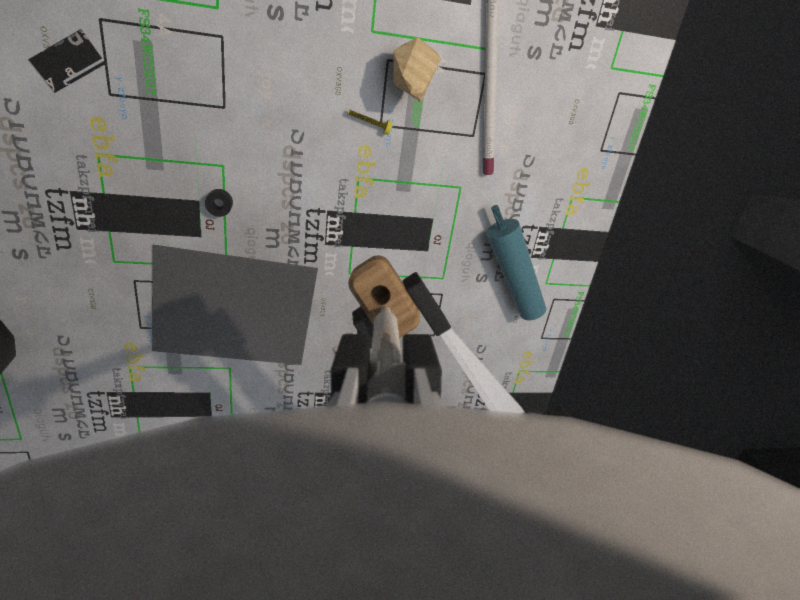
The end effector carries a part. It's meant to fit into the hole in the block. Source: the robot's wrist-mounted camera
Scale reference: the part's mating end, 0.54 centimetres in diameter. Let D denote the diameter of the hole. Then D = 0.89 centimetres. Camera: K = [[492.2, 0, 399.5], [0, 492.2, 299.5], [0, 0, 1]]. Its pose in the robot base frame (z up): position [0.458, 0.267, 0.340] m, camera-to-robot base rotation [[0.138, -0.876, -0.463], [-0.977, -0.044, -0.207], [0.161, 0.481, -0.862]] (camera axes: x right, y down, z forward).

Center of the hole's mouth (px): (380, 295)
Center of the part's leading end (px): (385, 310)
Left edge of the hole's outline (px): (370, 295)
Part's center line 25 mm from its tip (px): (385, 324)
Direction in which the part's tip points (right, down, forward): [-0.03, -0.19, 0.98]
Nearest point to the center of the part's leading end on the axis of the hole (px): (380, 295)
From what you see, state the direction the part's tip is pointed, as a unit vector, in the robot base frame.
[-0.29, -0.16, -0.94]
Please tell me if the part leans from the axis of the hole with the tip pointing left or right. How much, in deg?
0.2° left
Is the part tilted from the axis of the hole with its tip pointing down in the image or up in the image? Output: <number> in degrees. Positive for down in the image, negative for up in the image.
+0.4
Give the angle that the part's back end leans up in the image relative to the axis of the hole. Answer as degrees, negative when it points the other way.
+0.4
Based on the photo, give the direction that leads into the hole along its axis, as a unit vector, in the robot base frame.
[-0.29, -0.17, -0.94]
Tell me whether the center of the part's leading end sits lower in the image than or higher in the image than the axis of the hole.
Lower
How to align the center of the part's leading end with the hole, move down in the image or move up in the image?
Up
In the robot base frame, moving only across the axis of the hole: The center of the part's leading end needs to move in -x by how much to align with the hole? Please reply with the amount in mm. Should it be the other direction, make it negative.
-6
